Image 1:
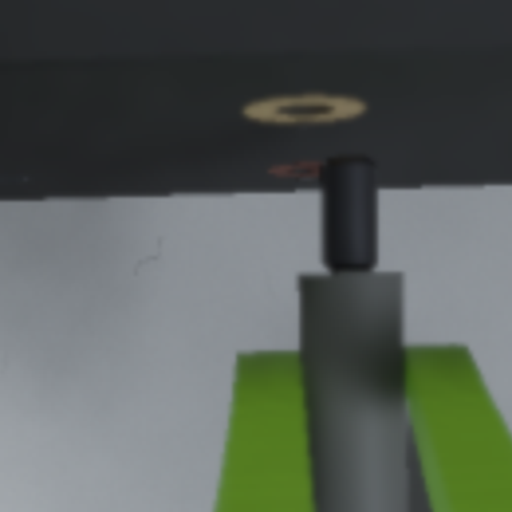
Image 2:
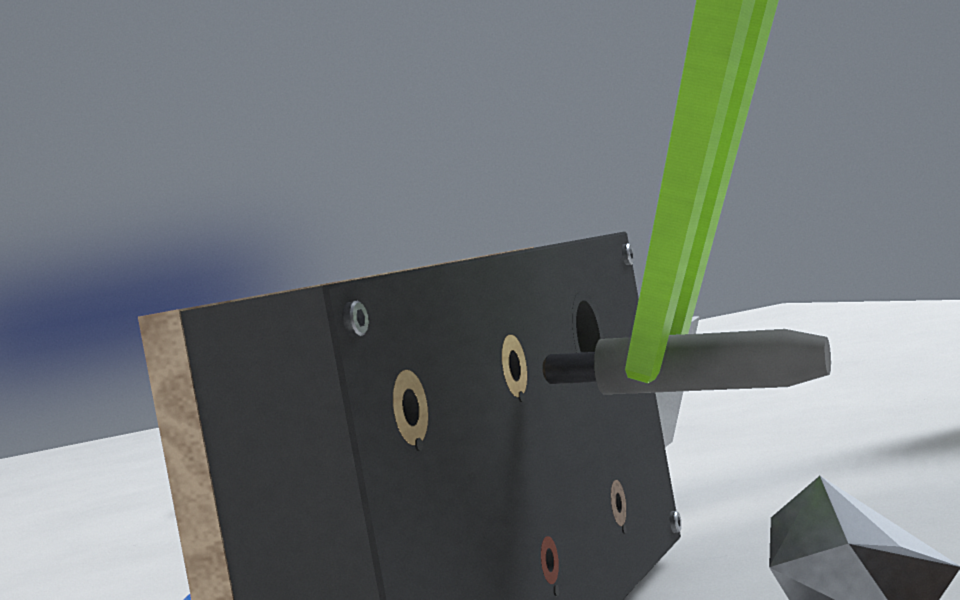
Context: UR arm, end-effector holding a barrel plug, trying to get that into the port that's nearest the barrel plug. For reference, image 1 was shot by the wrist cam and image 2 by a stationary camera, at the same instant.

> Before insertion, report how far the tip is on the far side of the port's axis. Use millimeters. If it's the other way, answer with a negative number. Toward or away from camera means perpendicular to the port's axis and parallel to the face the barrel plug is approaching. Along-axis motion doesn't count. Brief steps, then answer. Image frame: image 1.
Image 1: tip at [348, 157], port at [304, 109]
Image 2: tip at [546, 369], port at [514, 365]
Let g be the gap along the axis, d the offset away from image 1's camera, and s the offset to the right in image 1
s ≈ 4.0 mm
In image 1 it looks 4.7 mm out along the axis: 0.98 g + 0.2 d = 4.7
In image 2 it looks 1.5 mm across the axis (down is positive): 0.99 d - 0.11 s = 1.5
Solving: g = 4.4 mm, d = 2.0 mm
Answer: +2.0

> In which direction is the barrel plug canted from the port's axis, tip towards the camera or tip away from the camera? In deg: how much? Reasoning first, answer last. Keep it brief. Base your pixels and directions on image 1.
If it were straight, the barrel plug would be seen about 81° from end-on
It's seen about 86° from end-on
Its rear end leans 86 - 81 = 5° away from the camera, so its tip points towards the camera
Answer: 5 degrees towards

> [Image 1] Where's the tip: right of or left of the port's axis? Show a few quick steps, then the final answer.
Tip at [348, 157], port at [304, 109]
Gap along the axis ≈ 4.4 mm
Pushed straight in, it lands at [346, 112]
Its miss has a component of 41.9 px right
Scale that way ≈ 10.49 px/mm
Offset = 41.9 / 10.49 = 4.0 mm
Answer: right

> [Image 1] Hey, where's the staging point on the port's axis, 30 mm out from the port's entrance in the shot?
[314, 427]

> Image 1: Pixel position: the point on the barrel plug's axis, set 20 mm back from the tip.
[352, 366]

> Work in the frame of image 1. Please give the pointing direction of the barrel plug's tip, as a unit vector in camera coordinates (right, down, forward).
[-0.02, -1.00, -0.01]

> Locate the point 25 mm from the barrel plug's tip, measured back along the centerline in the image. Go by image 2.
[678, 363]

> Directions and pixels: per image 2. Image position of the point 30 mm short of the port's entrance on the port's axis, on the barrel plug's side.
[673, 342]

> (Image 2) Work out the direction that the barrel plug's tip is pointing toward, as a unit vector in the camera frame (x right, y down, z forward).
[-0.92, 0.06, 0.39]

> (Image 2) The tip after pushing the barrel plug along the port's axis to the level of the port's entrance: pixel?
[523, 372]

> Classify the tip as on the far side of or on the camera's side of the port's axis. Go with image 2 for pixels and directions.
far side

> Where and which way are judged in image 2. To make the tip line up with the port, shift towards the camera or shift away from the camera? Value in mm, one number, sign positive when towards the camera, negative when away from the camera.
+4.2
